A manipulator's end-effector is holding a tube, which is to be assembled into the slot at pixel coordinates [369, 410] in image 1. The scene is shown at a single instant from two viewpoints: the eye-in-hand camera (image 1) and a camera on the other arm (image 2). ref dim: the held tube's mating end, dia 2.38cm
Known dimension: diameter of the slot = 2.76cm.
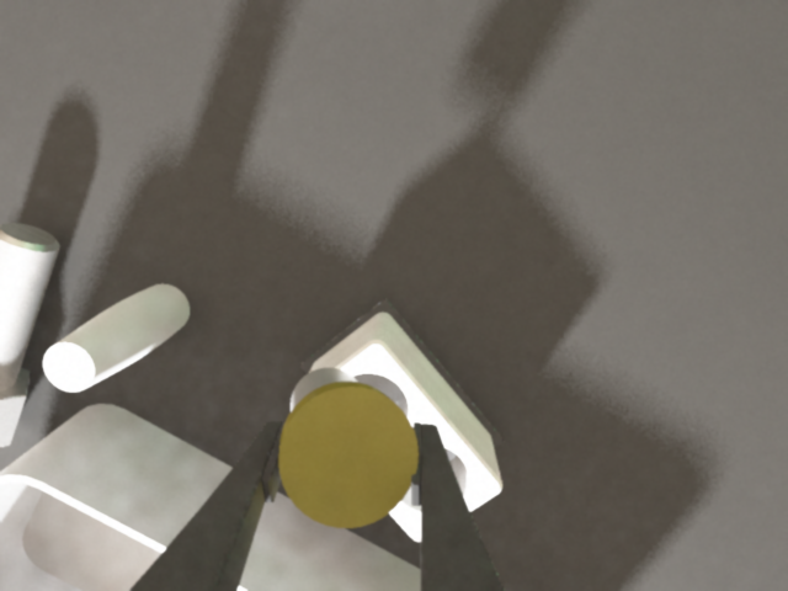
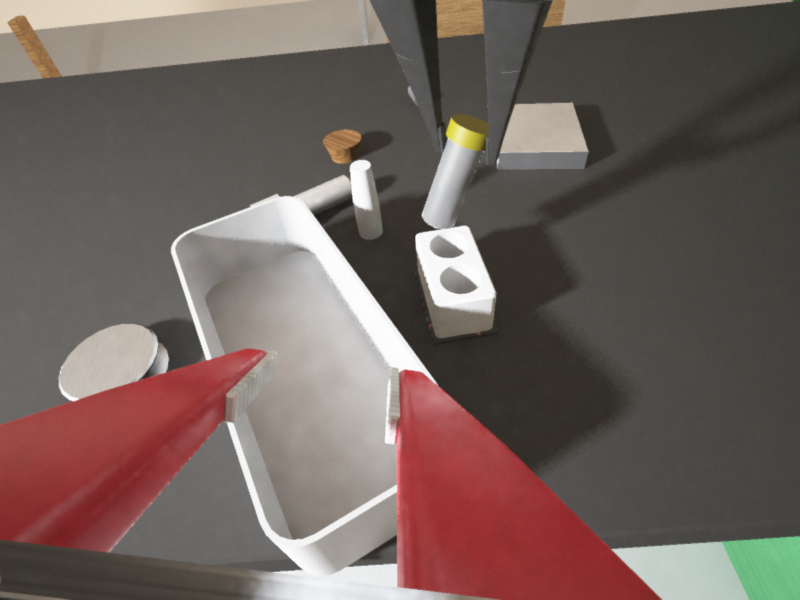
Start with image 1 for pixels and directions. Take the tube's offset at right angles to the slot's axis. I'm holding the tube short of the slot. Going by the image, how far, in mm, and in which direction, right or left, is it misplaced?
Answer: 14 mm, left

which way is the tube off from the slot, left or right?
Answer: left

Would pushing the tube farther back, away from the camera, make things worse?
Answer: No

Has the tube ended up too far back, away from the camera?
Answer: No

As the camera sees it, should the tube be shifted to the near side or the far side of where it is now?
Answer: the far side

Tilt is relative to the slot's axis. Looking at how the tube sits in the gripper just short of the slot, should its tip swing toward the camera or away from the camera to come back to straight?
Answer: Its tip should swing 19° toward the camera.

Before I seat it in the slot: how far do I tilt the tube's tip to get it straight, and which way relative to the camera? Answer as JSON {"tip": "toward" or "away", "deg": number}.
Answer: {"tip": "toward", "deg": 19}

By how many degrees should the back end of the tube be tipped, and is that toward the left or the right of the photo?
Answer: 8°, toward the left.

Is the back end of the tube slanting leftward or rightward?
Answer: It slants rightward.

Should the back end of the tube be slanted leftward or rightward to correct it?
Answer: It should be slanted leftward.
